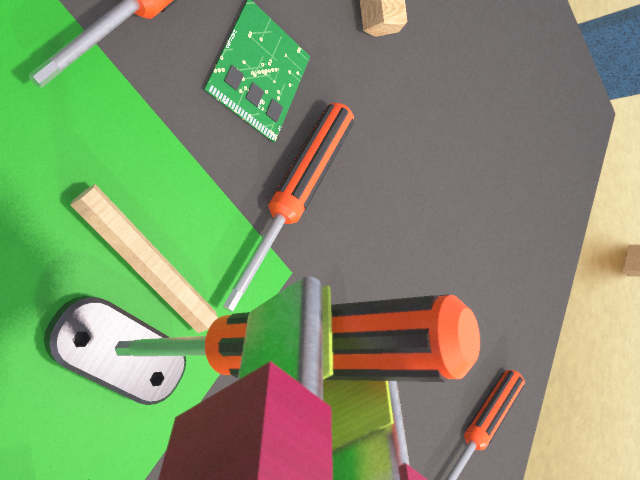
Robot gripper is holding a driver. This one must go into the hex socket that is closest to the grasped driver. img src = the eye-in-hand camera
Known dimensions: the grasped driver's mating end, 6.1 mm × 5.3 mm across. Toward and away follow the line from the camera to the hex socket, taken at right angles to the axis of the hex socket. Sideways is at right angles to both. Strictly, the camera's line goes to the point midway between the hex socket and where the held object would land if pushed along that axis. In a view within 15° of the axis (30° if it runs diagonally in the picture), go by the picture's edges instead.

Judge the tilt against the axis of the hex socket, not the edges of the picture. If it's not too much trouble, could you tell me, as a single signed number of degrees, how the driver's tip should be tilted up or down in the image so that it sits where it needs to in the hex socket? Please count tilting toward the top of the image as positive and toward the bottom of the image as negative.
+12°
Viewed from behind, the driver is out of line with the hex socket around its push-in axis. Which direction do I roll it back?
Counterclockwise
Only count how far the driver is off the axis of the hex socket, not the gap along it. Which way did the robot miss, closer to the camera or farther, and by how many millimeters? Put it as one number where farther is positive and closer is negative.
+8.6 mm
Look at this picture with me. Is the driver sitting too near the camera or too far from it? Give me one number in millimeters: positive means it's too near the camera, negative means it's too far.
-8.6 mm
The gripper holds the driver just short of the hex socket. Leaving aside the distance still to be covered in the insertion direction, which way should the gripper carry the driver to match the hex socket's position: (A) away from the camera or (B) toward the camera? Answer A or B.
B
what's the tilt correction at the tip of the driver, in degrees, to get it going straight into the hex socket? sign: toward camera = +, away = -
-6°
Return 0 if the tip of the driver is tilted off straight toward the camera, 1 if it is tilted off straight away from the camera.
0
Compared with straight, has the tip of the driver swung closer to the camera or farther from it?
closer
